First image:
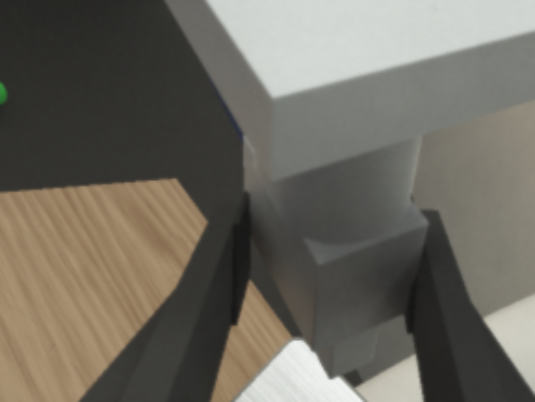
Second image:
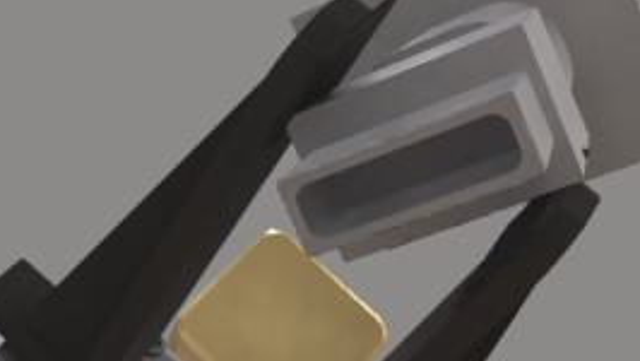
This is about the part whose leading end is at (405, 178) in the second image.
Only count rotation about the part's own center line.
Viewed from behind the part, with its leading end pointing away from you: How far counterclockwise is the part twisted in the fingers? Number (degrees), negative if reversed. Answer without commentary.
29
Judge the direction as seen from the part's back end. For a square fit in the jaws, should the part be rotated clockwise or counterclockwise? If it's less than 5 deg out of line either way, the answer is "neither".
Clockwise
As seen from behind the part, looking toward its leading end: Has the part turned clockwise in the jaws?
No
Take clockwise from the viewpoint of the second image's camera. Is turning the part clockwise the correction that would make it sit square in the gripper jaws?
No
